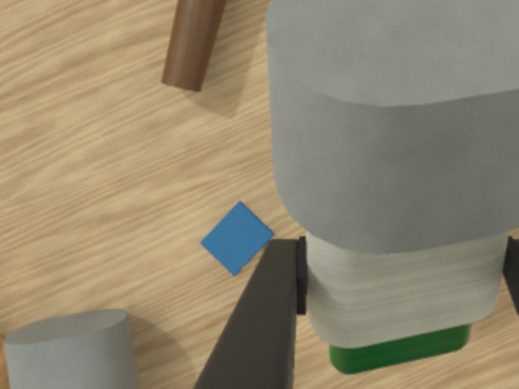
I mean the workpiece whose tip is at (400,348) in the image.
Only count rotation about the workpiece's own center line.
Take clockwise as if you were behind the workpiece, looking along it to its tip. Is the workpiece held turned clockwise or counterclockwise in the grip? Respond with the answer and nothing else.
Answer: counterclockwise
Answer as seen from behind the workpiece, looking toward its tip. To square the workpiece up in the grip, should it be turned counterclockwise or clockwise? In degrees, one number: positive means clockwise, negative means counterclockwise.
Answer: 14
